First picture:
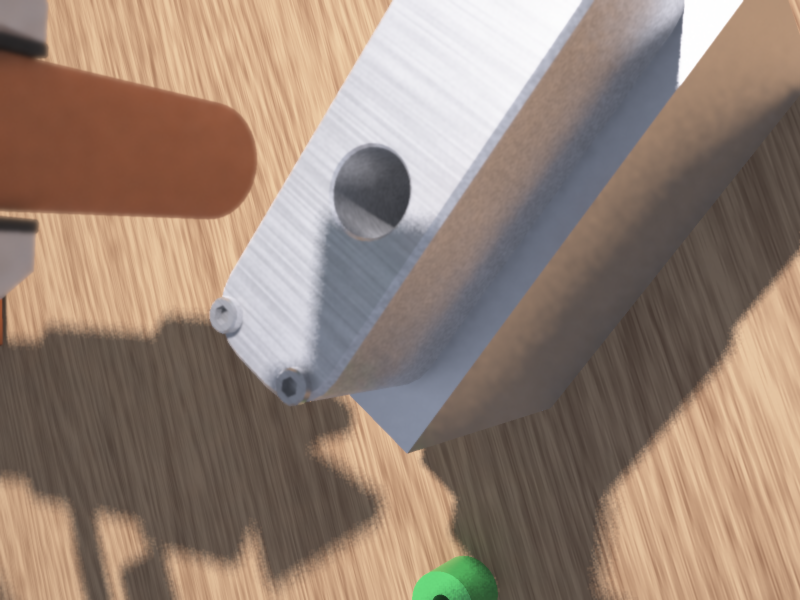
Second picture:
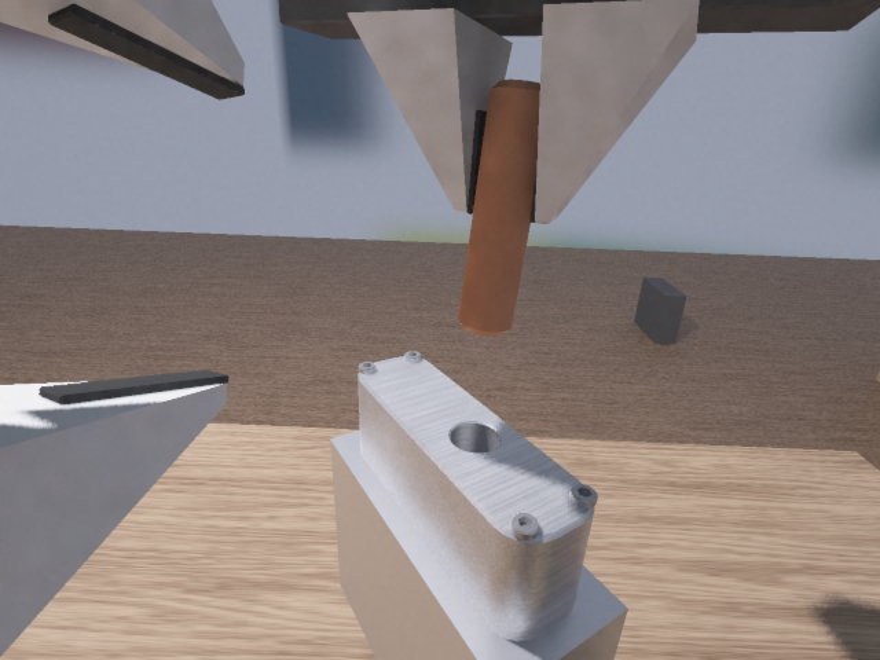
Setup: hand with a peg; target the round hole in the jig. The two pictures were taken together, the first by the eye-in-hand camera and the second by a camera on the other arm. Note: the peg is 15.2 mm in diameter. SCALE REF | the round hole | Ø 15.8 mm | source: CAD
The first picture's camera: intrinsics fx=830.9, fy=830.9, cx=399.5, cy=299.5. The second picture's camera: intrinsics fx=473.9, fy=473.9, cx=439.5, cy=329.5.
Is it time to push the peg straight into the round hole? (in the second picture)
Not yet. Tilt the peg's rear end 4° left and 3° toward the camera, pivoting on its tip. Then guide it straight in.
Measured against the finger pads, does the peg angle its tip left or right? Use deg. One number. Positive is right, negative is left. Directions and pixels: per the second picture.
-2
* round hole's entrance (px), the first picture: (369, 192)
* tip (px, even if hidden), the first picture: (219, 162)
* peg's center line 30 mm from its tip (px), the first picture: (31, 136)
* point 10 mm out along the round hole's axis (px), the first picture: (335, 185)
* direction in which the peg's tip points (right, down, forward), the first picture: [0.44, -0.06, 0.90]
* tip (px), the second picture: (483, 328)
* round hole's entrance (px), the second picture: (475, 436)
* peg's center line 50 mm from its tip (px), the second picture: (514, 140)
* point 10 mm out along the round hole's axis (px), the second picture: (477, 409)
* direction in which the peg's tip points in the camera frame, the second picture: [-0.12, 0.93, 0.35]
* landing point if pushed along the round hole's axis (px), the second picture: (475, 436)
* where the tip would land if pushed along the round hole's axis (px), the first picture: (368, 193)
